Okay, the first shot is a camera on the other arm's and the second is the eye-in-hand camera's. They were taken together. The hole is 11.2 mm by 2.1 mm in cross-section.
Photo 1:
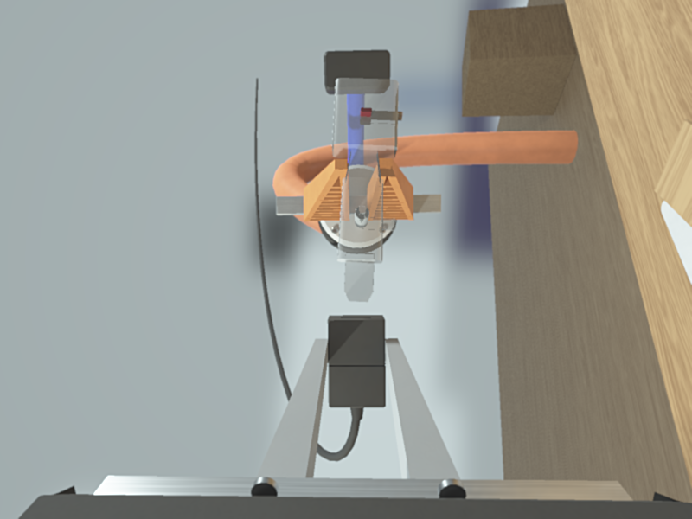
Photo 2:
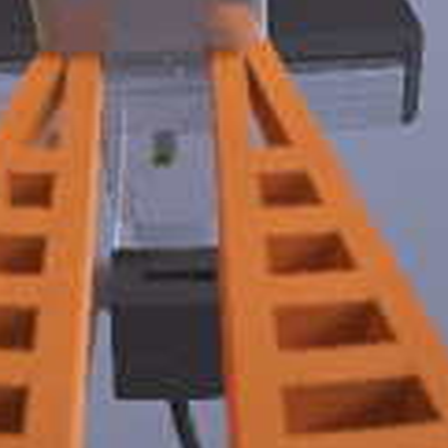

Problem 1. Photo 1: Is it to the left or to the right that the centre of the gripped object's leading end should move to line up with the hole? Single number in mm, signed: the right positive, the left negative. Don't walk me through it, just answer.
-1
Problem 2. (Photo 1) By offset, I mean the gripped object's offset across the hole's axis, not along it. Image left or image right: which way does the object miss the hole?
Image right
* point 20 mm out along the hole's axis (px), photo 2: x=180, y=197
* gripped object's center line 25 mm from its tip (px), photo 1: x=360, y=236
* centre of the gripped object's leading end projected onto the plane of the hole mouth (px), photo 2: x=173, y=269
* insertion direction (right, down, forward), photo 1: [0.01, 1.00, 0.01]
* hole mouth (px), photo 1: x=356, y=317
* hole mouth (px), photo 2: x=178, y=275
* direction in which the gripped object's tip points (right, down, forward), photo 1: [-0.05, 0.99, -0.16]
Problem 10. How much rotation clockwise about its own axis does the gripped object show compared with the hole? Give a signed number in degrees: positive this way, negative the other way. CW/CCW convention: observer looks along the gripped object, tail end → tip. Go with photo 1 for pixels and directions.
0
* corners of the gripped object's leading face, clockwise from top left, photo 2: x=150, y=244, x=197, y=243, x=197, y=249, x=150, y=250
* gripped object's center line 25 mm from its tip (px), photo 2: x=166, y=164
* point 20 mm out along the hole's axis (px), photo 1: x=355, y=264
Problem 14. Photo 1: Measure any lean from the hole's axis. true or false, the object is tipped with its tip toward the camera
true
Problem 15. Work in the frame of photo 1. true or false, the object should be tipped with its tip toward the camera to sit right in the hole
false
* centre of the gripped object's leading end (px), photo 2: x=173, y=247
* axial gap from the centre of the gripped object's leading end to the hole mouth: 6 mm
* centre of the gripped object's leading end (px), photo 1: x=358, y=301
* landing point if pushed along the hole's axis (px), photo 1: x=358, y=317
